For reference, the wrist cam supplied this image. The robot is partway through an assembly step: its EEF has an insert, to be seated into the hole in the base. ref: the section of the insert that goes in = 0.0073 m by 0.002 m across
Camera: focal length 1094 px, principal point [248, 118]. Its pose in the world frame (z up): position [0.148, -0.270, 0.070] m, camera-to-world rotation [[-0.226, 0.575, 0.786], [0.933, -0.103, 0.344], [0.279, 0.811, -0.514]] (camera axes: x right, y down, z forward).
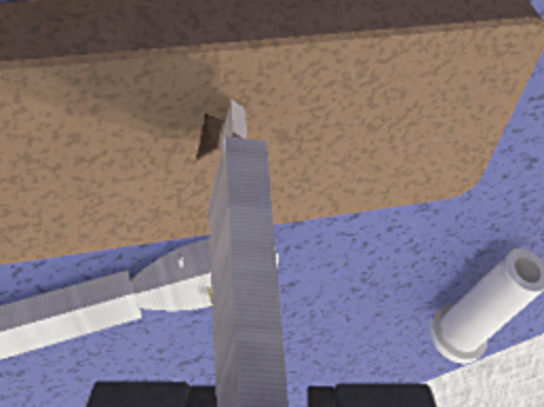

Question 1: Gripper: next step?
Swing the insert's back end 13° to the right and 9° away from the viewer, pivoting on its tip. Shift the insert 3.4 mm to the left and 1.8 mm away from the viewer. Then push it straight in.
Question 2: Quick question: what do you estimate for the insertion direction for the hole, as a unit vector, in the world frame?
[0.17, 0.00, -0.99]
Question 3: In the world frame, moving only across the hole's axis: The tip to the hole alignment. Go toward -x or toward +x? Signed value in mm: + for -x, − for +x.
-3.0
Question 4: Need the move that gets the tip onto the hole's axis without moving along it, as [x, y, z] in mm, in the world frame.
[3.0, -2.3, 0.5]
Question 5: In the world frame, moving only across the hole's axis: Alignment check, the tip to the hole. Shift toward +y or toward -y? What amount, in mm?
-y, 2.3 mm
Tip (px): [233, 120]
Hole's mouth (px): [210, 137]
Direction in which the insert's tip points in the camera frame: [-0.05, -0.67, 0.74]
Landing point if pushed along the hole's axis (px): [232, 117]
